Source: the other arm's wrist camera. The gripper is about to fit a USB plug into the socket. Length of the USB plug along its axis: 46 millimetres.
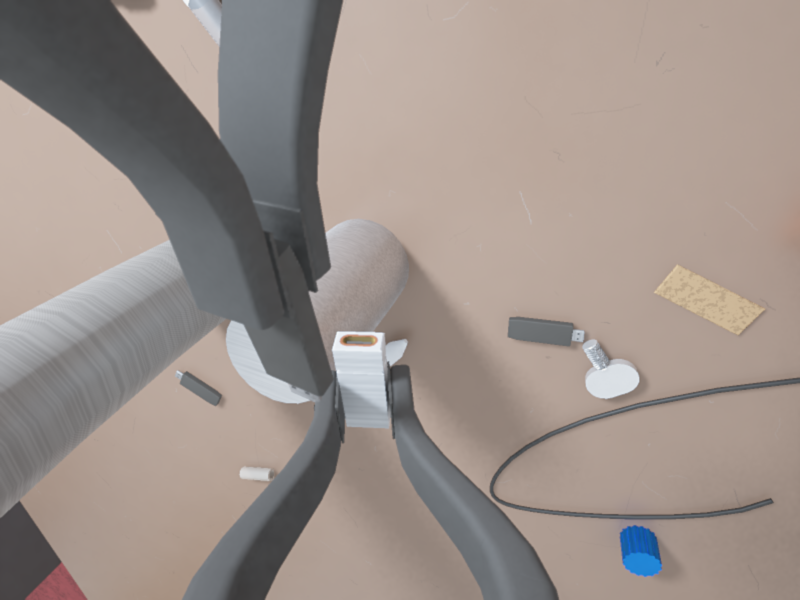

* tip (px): (306, 393)
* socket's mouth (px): (358, 340)
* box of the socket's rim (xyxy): [342, 336, 375, 344]
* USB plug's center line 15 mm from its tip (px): (292, 356)
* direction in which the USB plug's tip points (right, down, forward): [0.05, 0.67, 0.74]
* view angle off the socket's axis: 46.9°
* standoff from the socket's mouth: 2.4 mm
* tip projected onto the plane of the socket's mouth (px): (308, 400)
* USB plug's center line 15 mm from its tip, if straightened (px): (294, 347)
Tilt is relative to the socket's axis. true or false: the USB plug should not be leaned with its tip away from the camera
true
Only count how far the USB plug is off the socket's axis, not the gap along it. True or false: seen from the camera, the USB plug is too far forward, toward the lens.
True
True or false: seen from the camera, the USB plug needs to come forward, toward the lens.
False
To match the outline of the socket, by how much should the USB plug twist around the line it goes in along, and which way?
Anticlockwise, 21.4°.
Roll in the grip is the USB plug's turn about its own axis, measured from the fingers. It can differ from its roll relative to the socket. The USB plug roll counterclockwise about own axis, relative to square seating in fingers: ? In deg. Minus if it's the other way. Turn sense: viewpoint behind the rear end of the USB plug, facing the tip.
0.3
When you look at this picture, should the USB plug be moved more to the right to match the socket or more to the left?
right
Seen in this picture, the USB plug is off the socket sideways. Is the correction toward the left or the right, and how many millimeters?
Toward the right, 15.1 mm
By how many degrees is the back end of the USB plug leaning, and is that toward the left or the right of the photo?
2.6°, toward the left.
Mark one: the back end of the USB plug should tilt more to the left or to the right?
right
